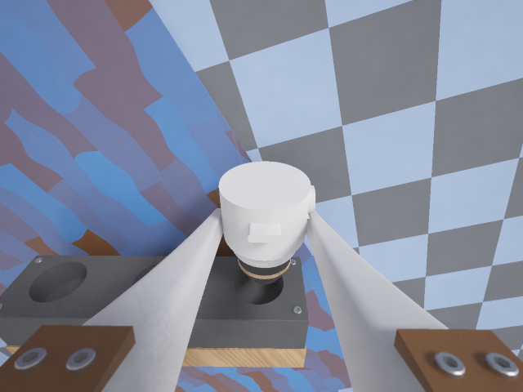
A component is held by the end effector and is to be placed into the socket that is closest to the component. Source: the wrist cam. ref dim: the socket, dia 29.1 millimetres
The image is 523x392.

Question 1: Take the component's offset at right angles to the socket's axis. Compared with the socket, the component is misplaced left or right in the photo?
Right

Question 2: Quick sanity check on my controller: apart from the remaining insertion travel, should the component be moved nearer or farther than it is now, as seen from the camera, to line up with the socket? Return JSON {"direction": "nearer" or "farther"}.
{"direction": "nearer"}
